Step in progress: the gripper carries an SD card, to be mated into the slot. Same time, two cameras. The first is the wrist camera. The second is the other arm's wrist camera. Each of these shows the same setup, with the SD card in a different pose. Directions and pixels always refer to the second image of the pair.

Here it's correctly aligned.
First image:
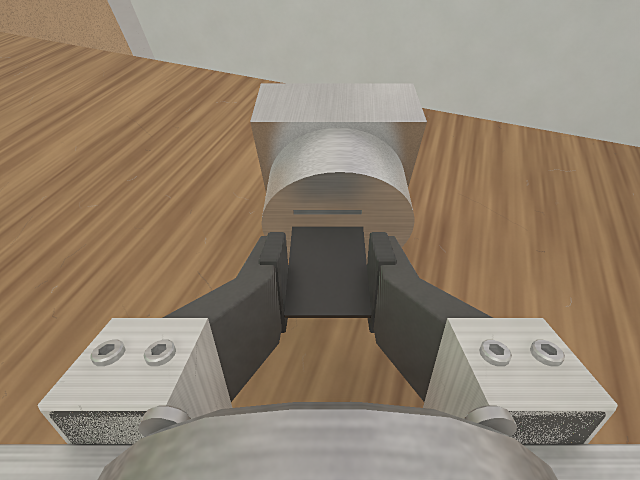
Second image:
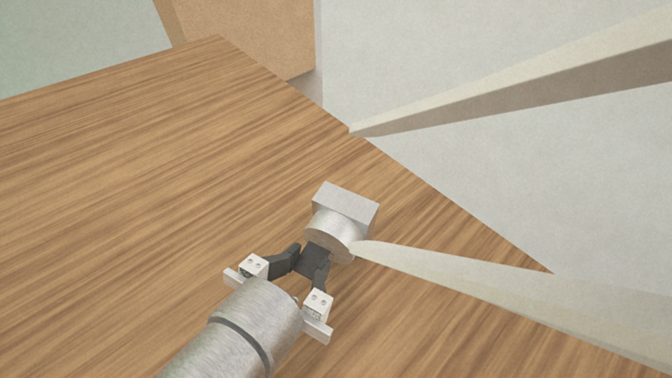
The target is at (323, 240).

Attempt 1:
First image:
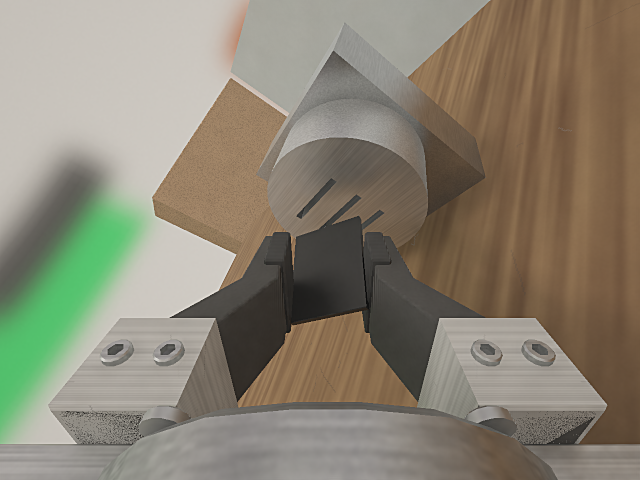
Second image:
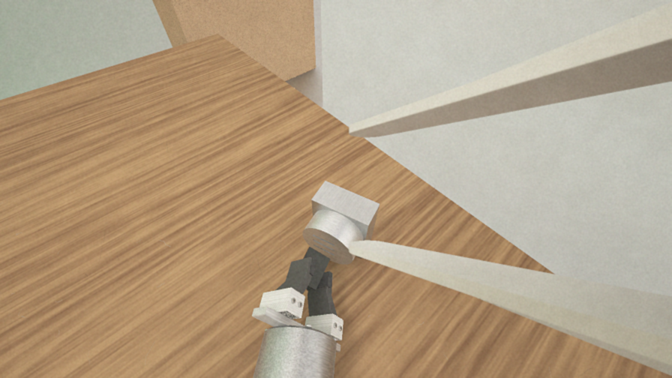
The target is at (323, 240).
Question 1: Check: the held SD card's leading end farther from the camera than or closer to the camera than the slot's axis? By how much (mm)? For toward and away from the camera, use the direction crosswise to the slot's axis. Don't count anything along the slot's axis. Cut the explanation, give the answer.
farther, 6 mm

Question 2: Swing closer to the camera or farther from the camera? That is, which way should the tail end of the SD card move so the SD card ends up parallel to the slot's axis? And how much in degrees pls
closer, 8°

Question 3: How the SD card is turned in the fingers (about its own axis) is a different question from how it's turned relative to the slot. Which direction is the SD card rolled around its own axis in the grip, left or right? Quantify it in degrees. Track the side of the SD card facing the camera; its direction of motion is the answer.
left, 28°
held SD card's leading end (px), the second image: (319, 252)
